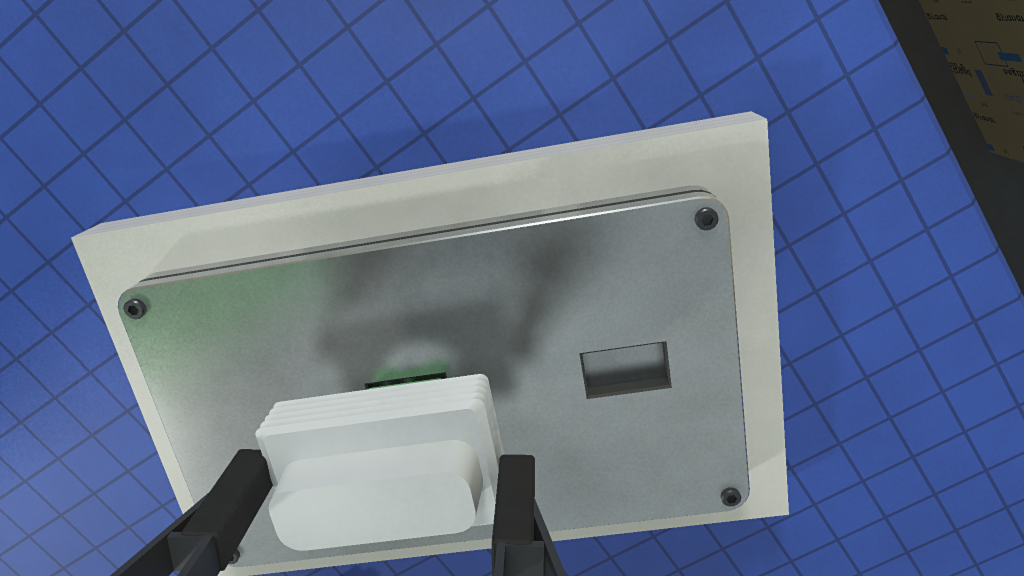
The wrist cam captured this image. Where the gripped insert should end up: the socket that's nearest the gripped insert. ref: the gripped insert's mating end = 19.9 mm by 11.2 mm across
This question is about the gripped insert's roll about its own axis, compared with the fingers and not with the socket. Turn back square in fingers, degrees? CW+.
+10°
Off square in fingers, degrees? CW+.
-10°
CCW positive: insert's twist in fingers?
+10°
